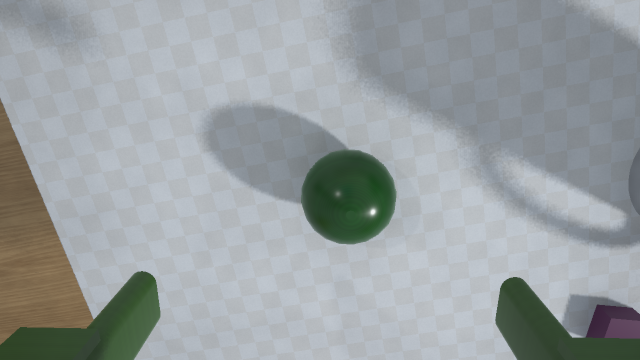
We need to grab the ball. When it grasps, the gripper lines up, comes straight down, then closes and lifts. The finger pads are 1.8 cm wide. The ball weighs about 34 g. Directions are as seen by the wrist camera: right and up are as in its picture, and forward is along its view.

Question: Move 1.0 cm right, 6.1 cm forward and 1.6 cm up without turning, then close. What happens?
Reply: The fingers miss it, and close on air.

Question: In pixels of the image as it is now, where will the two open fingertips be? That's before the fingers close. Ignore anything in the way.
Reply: [234, 221] and [458, 224]

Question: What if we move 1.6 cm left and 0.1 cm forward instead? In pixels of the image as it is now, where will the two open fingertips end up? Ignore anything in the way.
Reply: [110, 294] and [441, 300]

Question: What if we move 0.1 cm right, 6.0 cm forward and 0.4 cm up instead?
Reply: [215, 248] and [439, 251]
